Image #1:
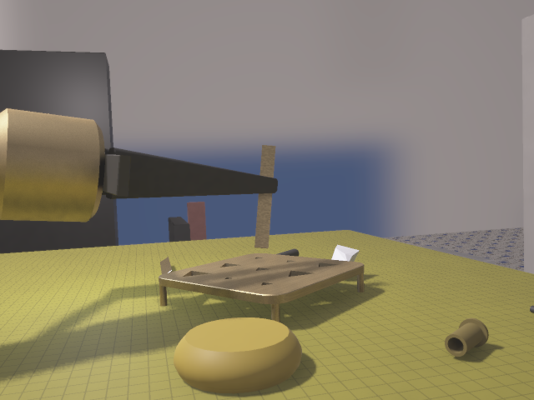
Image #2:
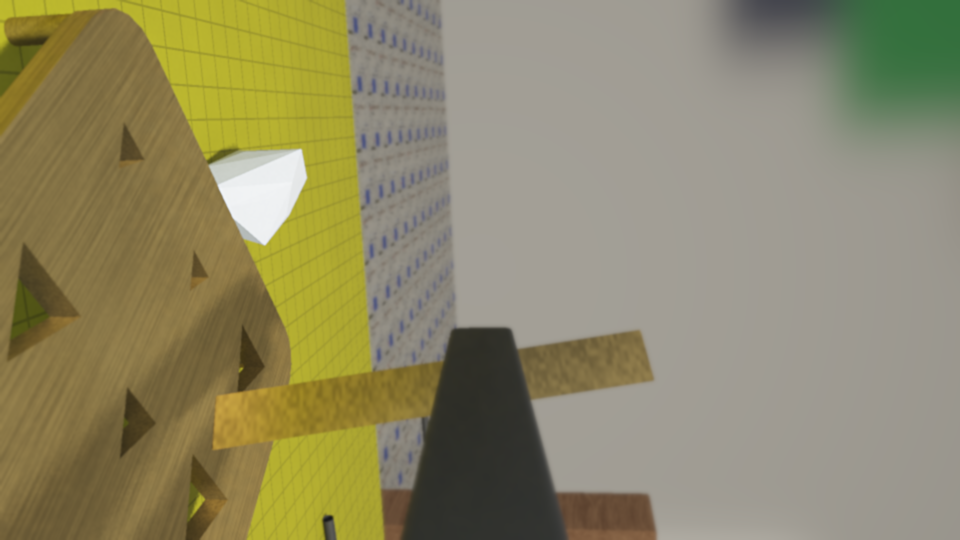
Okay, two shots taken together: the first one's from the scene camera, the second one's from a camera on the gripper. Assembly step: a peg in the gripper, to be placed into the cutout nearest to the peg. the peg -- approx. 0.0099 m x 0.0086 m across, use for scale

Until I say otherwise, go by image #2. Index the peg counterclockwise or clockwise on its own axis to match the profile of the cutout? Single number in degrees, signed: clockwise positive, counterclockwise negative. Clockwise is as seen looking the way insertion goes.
-21
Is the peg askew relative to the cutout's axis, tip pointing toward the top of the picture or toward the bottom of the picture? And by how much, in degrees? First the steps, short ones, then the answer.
Tip at (219, 428)
50 mm back along its center line: (503, 384)
If it were straight, that would be at (505, 431)
The difference has a component of 47.3 px toward the top of the picture
At about 5.98 px/mm, that's 47.3 / 5.98 = 7.9 mm
Its back end leans asin(7.9 / 50) = 9° that way, so its tip points toward the bottom of the picture
Answer: down, 9°
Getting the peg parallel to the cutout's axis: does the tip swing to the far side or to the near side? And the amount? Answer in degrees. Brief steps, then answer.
If it were straight, the peg would be seen about 65° from end-on
It's seen about 70° from end-on
Its back end leans 70 - 65 = 5° to the far side, so its tip points to the near side
Answer: far side, 5°
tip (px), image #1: (261, 248)
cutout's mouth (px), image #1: (261, 269)
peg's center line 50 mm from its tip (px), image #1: (266, 179)
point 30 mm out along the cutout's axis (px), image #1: (260, 228)
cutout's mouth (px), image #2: (134, 422)
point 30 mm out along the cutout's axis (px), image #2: (298, 423)
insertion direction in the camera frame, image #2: [-0.99, 0.02, 0.12]
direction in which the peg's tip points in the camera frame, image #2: [-0.99, 0.16, 0.01]
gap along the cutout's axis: 15.5 mm
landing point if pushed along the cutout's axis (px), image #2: (136, 428)
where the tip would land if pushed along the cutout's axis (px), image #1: (262, 269)
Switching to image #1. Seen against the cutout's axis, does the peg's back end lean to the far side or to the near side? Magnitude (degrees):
far side, 8°
